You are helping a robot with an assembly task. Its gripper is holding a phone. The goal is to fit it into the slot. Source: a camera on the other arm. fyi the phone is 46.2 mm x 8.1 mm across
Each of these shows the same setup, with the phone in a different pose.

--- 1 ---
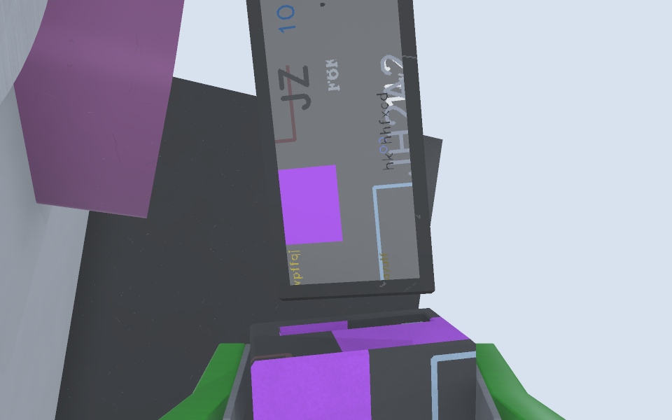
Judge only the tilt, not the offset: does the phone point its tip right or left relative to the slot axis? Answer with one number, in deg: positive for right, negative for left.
3
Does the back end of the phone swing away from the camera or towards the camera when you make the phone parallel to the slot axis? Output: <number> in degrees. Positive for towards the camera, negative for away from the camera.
-1
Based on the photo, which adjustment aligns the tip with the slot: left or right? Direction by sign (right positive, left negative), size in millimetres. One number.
-1
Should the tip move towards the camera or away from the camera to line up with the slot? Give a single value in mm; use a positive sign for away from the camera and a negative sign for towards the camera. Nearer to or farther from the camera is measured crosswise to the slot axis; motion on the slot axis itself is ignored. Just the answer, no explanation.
8
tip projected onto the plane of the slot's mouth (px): [358, 330]

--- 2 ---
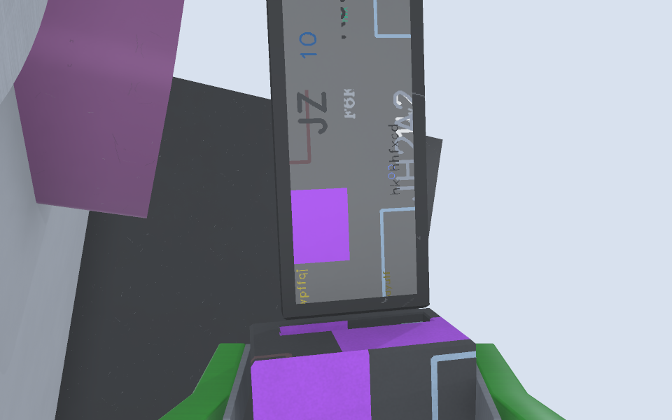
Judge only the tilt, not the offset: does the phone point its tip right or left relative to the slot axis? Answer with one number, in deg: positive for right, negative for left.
0
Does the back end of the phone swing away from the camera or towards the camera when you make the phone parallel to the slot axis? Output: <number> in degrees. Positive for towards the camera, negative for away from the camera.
0
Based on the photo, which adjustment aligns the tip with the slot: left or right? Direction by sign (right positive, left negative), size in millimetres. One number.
0
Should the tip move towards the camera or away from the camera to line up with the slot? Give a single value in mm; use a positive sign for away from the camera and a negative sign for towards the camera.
0
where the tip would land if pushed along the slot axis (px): [355, 322]

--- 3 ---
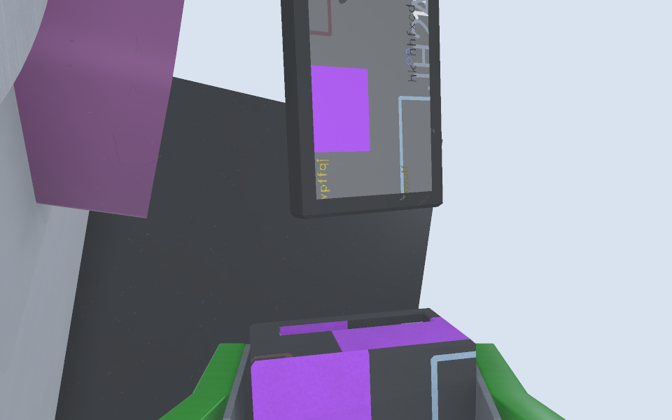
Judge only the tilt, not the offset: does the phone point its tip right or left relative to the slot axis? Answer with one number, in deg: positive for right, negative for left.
0
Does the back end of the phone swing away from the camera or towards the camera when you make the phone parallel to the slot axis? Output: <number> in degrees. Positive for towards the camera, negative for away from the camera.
0
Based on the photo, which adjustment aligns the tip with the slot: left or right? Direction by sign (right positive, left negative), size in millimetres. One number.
-6
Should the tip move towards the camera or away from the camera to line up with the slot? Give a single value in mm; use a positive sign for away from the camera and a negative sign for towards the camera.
12
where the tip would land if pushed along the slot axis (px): [374, 335]

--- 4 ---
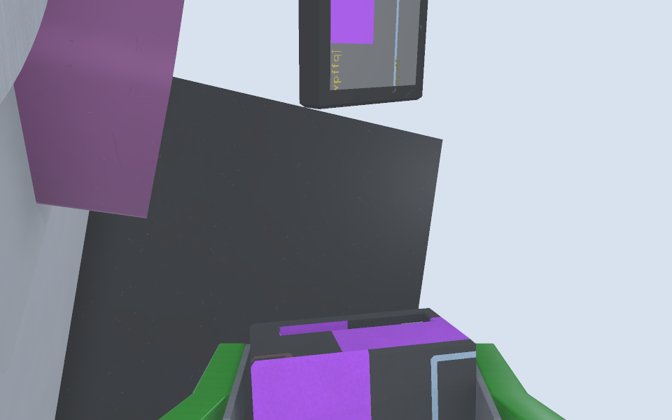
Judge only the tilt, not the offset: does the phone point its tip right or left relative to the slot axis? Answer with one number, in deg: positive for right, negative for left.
-3
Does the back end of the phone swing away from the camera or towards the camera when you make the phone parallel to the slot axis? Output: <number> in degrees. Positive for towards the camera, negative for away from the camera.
-12
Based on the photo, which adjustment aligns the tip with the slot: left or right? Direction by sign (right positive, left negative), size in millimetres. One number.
-5
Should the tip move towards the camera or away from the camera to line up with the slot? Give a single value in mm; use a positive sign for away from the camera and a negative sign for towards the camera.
0
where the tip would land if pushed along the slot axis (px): [372, 322]

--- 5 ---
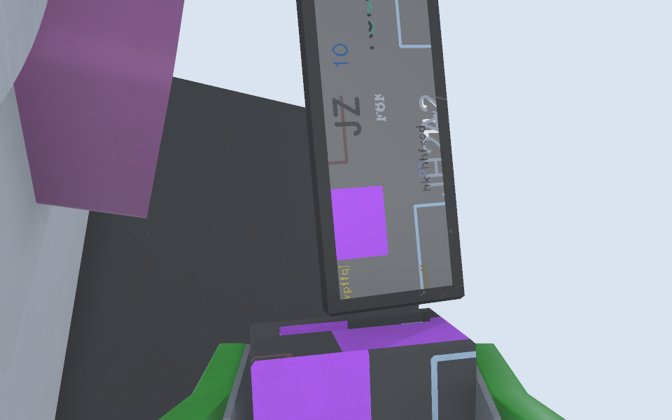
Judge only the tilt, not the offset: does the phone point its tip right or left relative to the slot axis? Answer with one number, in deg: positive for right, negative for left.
3
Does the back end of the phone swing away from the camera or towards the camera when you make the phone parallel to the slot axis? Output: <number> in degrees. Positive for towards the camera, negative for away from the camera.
5
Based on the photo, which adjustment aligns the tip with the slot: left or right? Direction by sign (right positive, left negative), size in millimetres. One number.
-13
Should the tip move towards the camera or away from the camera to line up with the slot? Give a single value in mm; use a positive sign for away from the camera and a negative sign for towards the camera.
-6
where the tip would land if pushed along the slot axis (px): [395, 316]

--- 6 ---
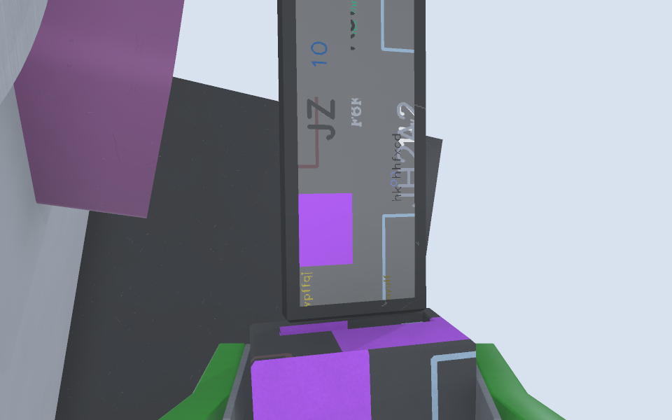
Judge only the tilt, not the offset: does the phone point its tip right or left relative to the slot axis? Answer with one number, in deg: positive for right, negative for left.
-2
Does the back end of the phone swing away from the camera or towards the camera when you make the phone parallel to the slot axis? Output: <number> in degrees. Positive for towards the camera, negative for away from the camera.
2
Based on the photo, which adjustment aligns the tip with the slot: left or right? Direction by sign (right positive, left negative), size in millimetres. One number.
0
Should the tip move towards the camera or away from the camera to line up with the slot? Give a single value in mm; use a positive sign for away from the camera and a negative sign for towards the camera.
-3
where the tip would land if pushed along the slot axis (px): [355, 319]

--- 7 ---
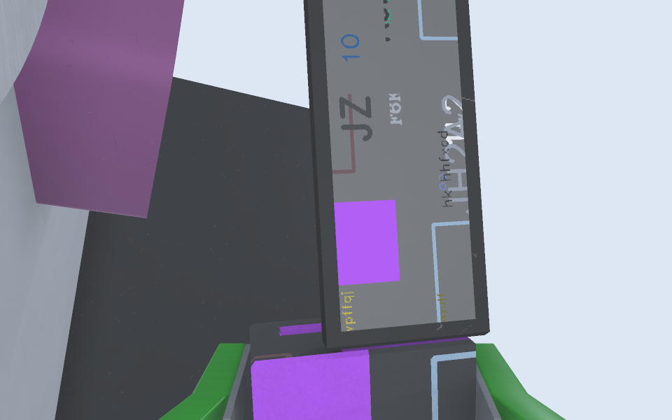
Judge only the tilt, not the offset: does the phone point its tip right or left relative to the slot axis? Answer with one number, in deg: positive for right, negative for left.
2
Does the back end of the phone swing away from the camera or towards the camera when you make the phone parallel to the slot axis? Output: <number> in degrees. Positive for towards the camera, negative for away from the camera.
7
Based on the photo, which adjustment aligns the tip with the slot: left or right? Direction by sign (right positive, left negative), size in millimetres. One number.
-15
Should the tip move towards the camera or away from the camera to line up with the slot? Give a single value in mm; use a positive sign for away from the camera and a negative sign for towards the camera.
18
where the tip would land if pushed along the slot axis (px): [406, 342]

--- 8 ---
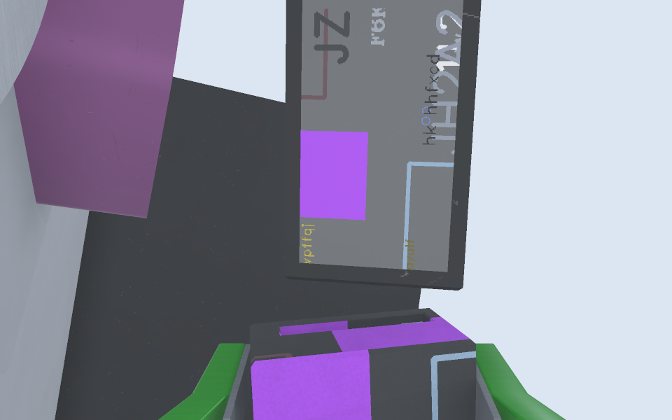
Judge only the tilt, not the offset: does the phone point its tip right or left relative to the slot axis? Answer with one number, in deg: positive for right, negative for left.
-4
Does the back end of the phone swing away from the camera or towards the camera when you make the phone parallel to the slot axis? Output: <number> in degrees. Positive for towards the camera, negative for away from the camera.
-4
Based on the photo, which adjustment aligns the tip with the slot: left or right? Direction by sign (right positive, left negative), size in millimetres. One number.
-5
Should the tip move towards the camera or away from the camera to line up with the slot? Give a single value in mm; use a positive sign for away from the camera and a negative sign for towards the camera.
24
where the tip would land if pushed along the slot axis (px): [374, 350]
